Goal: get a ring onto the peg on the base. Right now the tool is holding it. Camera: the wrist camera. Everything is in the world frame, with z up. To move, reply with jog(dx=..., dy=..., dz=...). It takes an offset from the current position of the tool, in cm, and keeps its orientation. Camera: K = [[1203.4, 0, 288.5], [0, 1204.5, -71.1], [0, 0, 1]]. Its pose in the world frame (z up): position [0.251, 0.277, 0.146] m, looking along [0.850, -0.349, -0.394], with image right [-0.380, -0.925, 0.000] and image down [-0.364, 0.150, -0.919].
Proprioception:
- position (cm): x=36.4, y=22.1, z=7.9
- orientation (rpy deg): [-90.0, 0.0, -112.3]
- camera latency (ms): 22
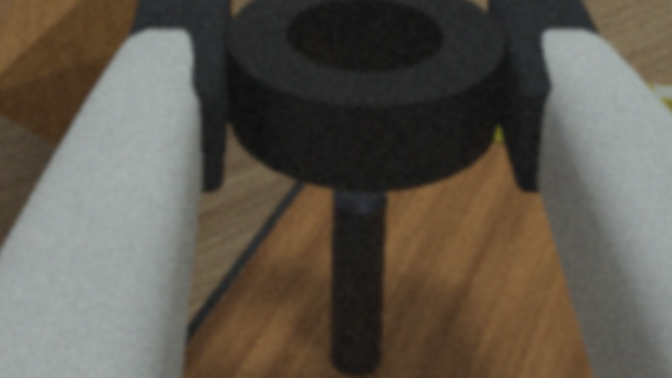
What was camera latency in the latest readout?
22 ms

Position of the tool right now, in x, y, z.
x=36.4, y=22.1, z=7.9
